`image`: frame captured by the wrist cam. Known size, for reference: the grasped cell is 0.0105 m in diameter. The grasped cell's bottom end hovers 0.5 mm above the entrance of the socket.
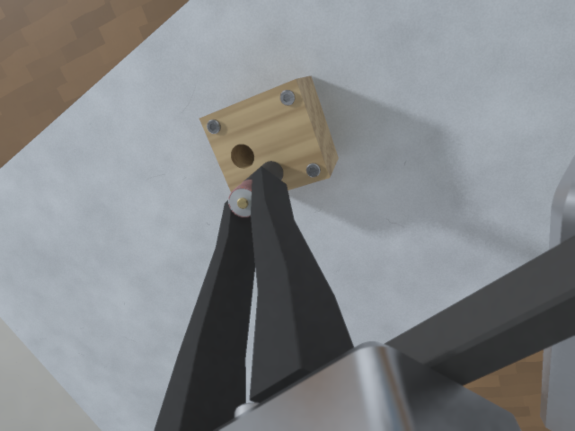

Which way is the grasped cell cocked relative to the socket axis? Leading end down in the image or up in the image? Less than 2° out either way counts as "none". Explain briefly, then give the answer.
Leading end at (272, 172)
30 mm back along its center line: (254, 191)
If it were straight, that would be at (250, 194)
The difference has a component of 4.0 px up in the image
At about 2.61 px/mm, that's 4.0 / 2.61 = 1.5 mm
Its rear end leans asin(1.5 / 30) = 3° that way, so its leading end points down in the image
So: down

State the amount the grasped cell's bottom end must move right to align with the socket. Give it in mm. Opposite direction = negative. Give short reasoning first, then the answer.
Leading end at (272, 172), socket at (242, 156)
Gap along the axis ≈ 0.5 mm
Pushed straight in, it lands at (272, 172)
Its miss has a component of 29.4 px right
Scale that way ≈ 2.18 px/mm
Offset = 29.4 / 2.18 = 13.5 mm
So: -13.5

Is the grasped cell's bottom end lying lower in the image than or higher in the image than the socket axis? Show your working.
Leading end at (272, 172), socket at (242, 156)
Gap along the axis ≈ 0.5 mm
Pushed straight in, it lands at (272, 172)
Its miss has a component of 14.0 px down in the image
Scale that way ≈ 2.22 px/mm
Offset = 14.0 / 2.22 = 6.3 mm
So: lower

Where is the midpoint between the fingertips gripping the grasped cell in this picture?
(255, 194)

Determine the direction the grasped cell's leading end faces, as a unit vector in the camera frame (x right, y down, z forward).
[0.17, -0.33, 0.93]

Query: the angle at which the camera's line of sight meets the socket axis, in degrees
24°

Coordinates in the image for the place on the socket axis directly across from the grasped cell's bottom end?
(242, 156)
